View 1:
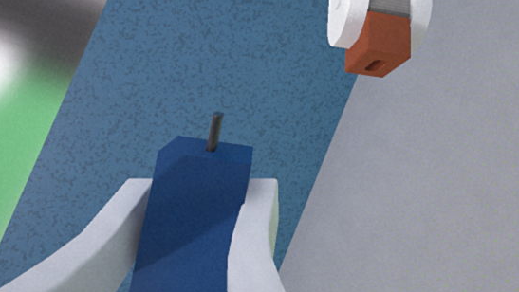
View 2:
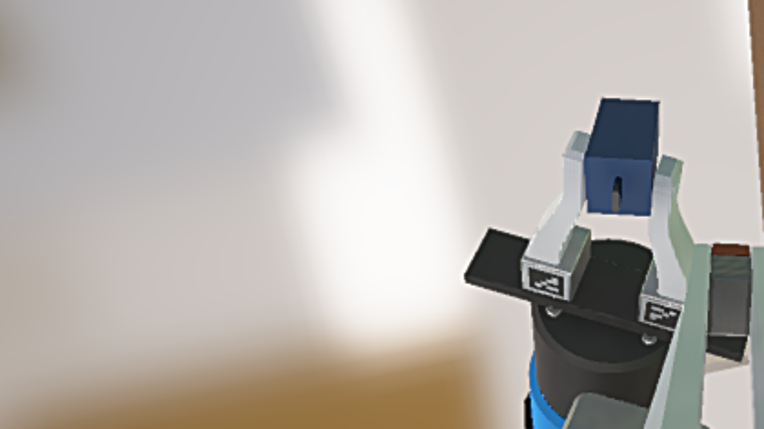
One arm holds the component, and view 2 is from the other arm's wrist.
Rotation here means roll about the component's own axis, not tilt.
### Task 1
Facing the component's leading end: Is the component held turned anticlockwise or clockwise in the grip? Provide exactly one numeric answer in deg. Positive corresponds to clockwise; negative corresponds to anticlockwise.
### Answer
-9
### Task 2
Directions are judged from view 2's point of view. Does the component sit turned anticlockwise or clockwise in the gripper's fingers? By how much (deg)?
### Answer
9 degrees anticlockwise
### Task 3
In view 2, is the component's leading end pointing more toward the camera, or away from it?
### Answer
toward
